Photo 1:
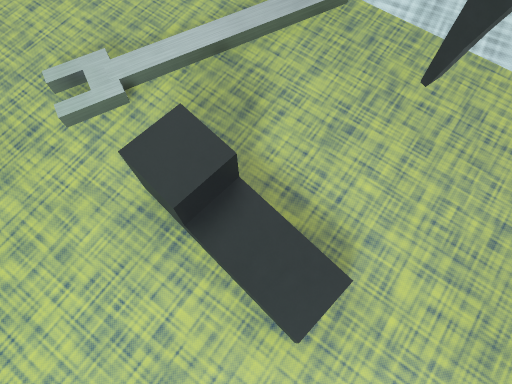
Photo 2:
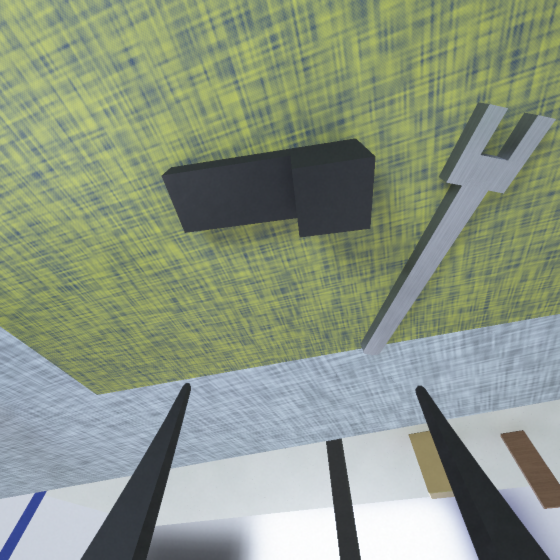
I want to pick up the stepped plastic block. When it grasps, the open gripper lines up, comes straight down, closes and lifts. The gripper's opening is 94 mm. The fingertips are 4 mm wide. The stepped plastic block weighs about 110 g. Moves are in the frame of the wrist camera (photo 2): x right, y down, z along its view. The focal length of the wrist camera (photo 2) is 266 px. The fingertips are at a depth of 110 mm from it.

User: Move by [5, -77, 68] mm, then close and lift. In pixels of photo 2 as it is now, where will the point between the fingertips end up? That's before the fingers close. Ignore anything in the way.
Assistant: [302, 231]

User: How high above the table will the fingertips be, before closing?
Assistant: 20 mm

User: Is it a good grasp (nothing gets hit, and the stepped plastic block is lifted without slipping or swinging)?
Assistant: No.

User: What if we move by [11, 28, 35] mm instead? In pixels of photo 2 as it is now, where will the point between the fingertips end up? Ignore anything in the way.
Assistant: [318, 411]

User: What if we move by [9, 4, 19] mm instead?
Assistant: [318, 378]

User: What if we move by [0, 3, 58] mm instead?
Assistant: [295, 354]

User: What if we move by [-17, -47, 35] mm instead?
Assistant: [266, 275]

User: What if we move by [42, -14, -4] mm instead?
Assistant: [409, 356]

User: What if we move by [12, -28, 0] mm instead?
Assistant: [331, 318]

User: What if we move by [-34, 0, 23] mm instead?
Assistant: [231, 368]

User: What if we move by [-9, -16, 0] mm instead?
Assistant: [280, 348]
